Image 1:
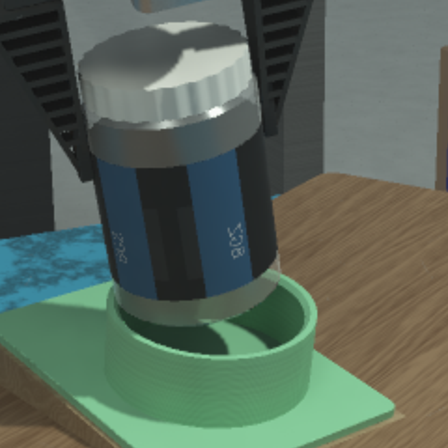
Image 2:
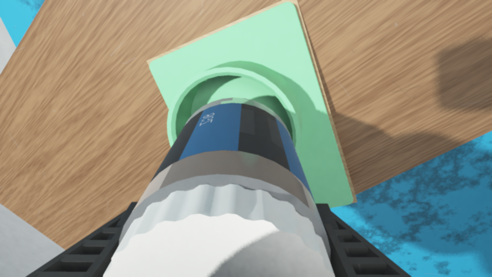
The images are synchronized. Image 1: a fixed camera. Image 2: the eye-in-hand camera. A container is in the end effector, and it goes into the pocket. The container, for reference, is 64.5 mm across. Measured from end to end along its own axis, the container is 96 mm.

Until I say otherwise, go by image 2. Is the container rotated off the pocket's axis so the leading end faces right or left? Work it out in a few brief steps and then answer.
Leading end at (235, 151)
50 mm back along its center line: (230, 204)
If it were straight, that would be at (206, 201)
The difference has a component of 23.6 px right
At about 2.35 px/mm, that's 23.6 / 2.35 = 10.0 mm
Its rear end leans asin(10.0 / 50) = 12° that way, so its leading end points left
=> Left
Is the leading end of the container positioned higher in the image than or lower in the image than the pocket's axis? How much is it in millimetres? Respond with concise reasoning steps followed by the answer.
Leading end at (235, 151), pocket at (230, 137)
Gap along the axis ≈ 6.2 mm
Pushed straight in, it lands at (238, 147)
Its miss has a component of 9.2 px down in the image
Scale that way ≈ 1.56 px/mm
Offset = 9.2 / 1.56 = 5.9 mm
=> Lower, 5.9 mm
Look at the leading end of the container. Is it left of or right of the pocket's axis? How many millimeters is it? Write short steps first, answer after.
Leading end at (235, 151), pocket at (230, 137)
Gap along the axis ≈ 6.2 mm
Pushed straight in, it lands at (238, 147)
Its miss has a component of 7.2 px right
Scale that way ≈ 1.65 px/mm
Offset = 7.2 / 1.65 = 4.4 mm
=> Right, 4.4 mm
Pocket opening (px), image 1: (211, 304)
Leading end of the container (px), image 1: (197, 284)
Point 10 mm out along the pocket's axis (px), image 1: (213, 281)
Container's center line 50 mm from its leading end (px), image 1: (179, 168)
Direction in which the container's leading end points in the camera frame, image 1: [0.15, 0.86, 0.49]
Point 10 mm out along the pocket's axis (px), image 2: (226, 144)
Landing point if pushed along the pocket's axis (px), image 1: (196, 298)
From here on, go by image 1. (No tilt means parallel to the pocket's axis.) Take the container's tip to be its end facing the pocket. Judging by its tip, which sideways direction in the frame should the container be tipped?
Left
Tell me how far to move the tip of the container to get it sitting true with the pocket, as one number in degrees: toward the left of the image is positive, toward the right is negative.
11°
